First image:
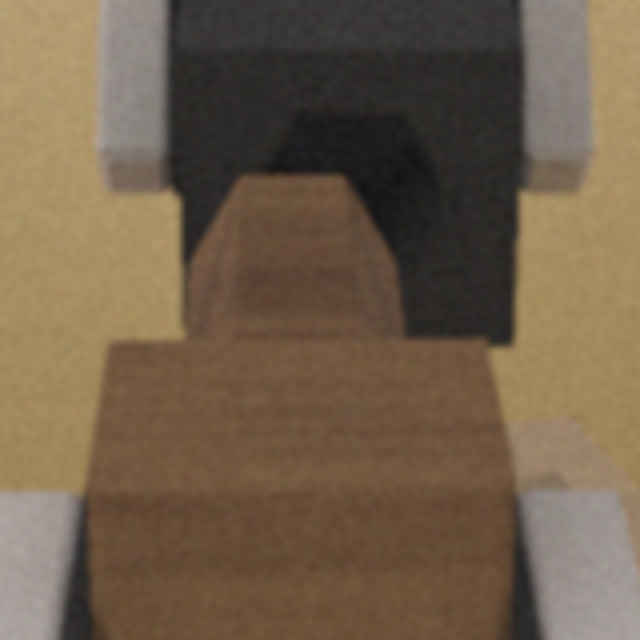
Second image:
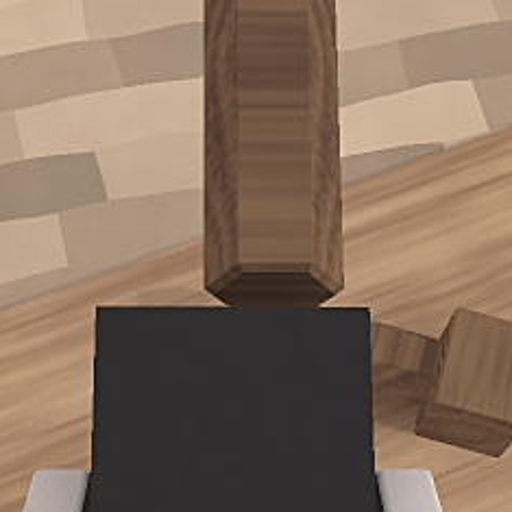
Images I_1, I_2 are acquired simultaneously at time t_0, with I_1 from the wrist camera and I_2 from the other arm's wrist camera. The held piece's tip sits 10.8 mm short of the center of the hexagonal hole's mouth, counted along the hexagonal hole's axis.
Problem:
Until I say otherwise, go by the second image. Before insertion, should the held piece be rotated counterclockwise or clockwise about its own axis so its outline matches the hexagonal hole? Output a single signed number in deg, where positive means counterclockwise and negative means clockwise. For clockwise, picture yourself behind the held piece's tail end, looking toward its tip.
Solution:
0

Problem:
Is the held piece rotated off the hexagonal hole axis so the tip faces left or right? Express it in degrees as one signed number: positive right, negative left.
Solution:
0

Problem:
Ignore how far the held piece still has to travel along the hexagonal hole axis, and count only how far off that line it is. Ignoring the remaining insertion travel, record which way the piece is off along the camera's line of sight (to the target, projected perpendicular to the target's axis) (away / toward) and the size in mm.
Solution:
Away, 2.4 mm

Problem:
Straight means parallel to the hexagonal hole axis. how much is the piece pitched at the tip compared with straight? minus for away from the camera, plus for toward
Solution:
-2°
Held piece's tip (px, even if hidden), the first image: [292, 258]
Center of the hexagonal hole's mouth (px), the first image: [350, 203]
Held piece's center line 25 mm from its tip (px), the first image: [294, 344]
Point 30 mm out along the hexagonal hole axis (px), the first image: [357, 306]
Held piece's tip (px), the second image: [274, 295]
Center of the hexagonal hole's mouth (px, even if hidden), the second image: [233, 355]
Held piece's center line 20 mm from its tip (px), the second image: [272, 175]
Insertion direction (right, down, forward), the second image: [0.01, 0.96, -0.26]
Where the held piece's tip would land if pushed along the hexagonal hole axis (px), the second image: [274, 361]
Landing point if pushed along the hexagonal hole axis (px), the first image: [292, 223]
